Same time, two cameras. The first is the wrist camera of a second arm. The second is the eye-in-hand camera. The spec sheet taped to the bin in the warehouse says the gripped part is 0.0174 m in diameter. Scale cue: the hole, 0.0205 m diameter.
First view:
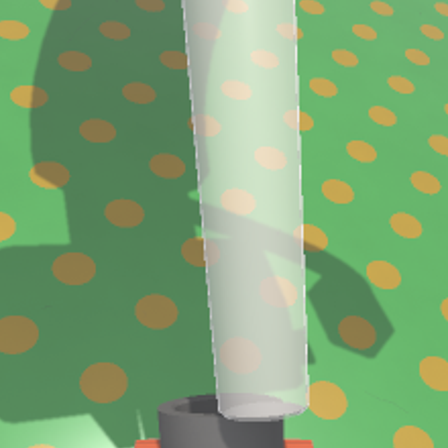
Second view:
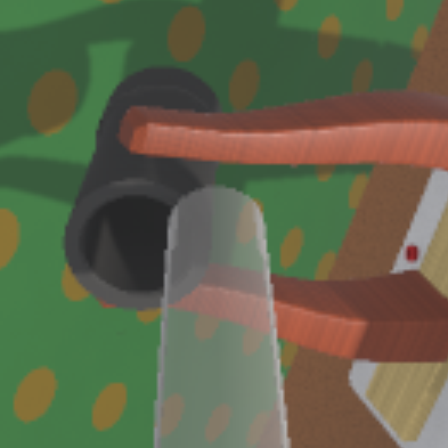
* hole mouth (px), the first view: [220, 403]
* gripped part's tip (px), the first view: [263, 410]
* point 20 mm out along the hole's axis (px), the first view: [215, 310]
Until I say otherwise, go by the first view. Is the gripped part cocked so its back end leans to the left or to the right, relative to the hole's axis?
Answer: left
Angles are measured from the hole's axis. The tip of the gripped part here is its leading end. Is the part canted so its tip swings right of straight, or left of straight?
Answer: Right
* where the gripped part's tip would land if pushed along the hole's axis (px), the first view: [263, 413]
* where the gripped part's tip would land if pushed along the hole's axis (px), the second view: [216, 224]
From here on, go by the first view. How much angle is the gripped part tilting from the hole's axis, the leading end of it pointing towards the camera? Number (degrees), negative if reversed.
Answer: -2
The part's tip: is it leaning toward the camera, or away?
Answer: away
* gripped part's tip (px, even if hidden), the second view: [216, 226]
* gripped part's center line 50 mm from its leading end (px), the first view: [245, 115]
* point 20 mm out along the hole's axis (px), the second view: [125, 303]
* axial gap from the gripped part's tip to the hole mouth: 0.6 mm
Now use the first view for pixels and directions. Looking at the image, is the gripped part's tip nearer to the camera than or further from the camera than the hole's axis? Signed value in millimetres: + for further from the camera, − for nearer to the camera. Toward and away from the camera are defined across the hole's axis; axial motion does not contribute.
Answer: -12.8
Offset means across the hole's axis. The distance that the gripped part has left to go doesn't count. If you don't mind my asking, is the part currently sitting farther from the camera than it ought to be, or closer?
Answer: closer
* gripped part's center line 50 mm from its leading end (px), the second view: [220, 406]
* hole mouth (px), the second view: [136, 247]
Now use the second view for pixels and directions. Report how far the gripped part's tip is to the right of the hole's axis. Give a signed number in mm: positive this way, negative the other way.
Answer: 14.0
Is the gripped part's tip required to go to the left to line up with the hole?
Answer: yes
